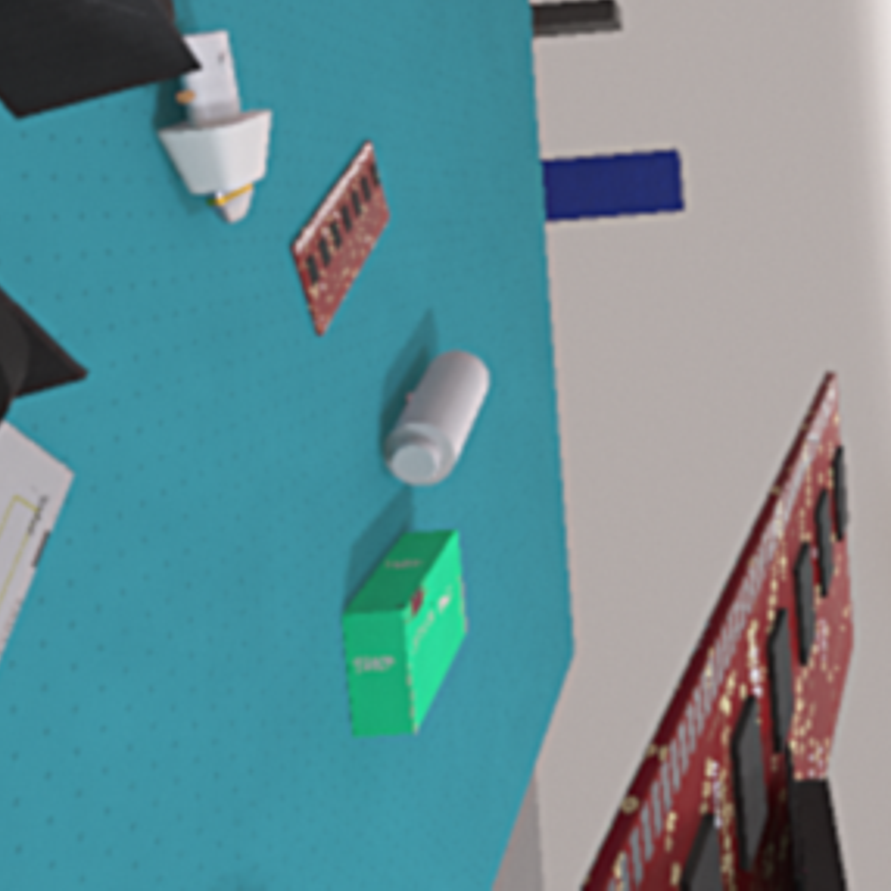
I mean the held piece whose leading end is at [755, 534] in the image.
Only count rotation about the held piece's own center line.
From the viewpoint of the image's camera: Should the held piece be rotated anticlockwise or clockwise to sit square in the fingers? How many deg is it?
anticlockwise, 15°
